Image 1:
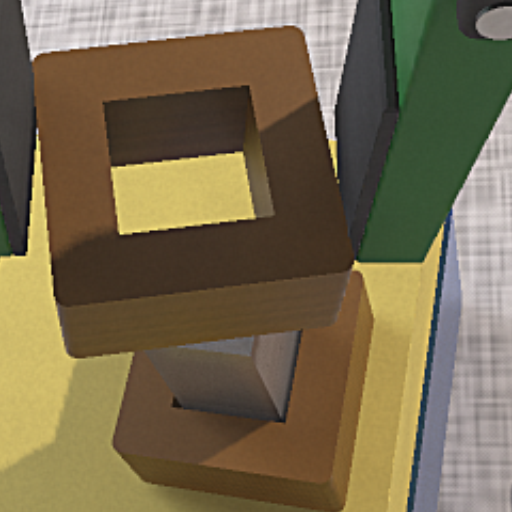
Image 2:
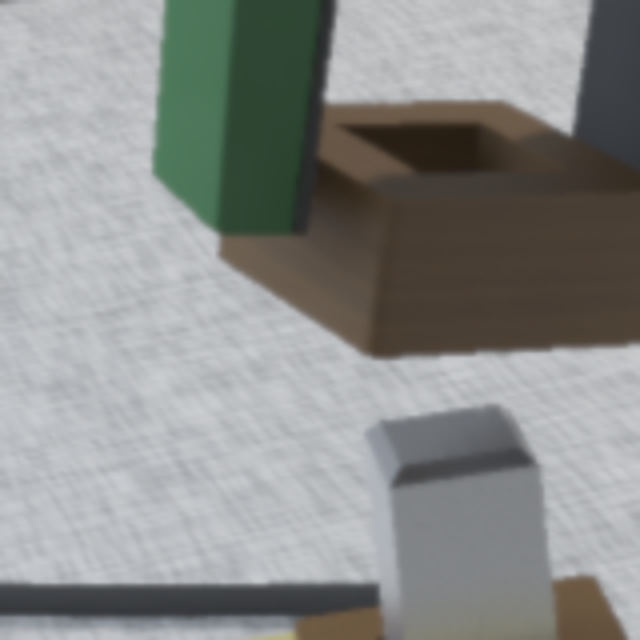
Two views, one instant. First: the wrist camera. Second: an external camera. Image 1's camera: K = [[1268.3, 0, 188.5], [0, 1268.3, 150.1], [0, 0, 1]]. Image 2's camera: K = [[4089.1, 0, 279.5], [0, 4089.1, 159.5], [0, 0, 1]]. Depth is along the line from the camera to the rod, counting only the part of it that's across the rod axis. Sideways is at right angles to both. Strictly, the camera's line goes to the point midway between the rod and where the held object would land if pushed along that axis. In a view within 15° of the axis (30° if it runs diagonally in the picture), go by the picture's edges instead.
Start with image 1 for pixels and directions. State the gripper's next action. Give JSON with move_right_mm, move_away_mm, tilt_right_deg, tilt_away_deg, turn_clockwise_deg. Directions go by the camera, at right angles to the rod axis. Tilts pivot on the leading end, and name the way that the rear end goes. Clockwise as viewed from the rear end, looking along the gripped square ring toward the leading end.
{"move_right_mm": -2.1, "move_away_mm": -3.0, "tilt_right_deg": -12, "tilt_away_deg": 7, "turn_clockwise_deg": 20}
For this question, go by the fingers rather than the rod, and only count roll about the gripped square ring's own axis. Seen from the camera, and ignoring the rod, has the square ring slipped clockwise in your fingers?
No
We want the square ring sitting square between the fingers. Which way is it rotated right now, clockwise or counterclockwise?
Right now it's rotated counterclockwise, by 9°.
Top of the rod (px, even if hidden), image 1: (202, 289)
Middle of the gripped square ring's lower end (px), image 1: (185, 220)
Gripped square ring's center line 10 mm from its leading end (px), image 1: (186, 183)
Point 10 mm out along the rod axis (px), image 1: (186, 257)
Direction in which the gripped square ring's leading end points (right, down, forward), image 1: [-0.01, 0.49, 0.87]
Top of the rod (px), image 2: (449, 433)
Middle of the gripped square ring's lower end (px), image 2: (429, 300)
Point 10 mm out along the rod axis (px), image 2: (440, 343)
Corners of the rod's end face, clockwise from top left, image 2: (379, 421), (497, 403), (521, 447), (400, 465)
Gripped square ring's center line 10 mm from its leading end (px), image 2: (442, 207)
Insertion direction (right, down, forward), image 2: [0.11, 0.94, 0.32]
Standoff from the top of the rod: 13.4 mm
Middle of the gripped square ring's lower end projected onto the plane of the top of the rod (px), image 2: (441, 421)
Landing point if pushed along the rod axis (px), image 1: (207, 265)
